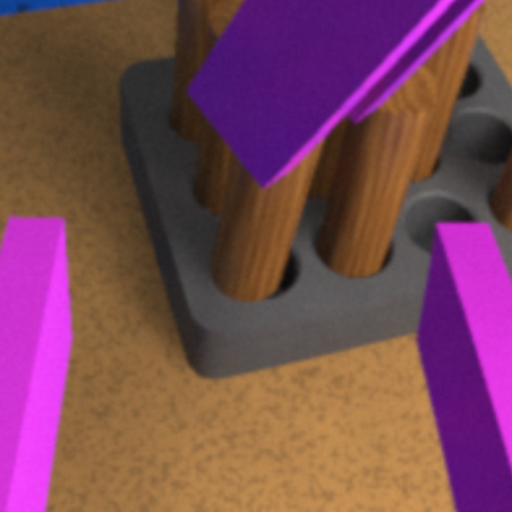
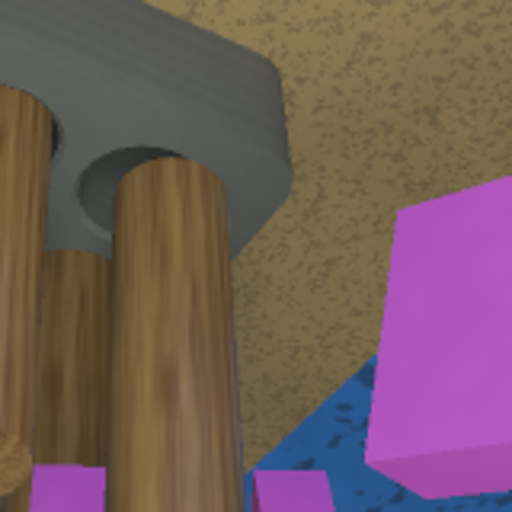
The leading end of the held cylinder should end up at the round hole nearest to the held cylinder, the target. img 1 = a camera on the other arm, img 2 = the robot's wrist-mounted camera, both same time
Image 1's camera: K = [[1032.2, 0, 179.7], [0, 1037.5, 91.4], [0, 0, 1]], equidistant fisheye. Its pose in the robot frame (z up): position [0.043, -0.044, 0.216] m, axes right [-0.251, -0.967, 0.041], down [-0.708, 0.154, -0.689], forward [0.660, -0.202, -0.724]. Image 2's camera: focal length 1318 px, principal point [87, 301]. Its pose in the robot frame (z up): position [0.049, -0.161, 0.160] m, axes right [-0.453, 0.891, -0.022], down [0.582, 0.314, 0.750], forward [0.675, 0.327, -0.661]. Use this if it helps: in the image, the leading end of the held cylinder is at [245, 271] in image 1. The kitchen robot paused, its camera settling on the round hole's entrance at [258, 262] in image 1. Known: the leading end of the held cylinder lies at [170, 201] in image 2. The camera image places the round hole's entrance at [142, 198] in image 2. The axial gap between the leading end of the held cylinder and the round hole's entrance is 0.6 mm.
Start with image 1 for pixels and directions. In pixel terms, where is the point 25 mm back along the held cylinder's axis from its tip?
[262, 203]
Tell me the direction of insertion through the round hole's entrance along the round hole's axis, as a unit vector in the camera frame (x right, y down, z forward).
[-0.04, 0.69, 0.72]
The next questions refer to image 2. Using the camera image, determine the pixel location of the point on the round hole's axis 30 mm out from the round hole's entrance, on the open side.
[143, 369]
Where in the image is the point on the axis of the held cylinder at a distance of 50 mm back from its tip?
[175, 500]
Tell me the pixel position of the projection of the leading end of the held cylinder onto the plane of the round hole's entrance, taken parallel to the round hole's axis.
[170, 198]
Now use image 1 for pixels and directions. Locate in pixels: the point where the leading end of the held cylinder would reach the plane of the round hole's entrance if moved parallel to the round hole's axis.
[245, 272]
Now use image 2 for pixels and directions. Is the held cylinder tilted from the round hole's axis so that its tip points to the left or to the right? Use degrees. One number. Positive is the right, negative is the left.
0
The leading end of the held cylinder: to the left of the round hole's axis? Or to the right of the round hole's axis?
Right
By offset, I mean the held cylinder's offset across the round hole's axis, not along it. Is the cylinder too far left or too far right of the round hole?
right
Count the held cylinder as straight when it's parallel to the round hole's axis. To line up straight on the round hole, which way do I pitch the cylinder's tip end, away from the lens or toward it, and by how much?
Toward the lens, 3°
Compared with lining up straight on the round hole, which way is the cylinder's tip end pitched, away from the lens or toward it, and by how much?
Away from the lens, 3°
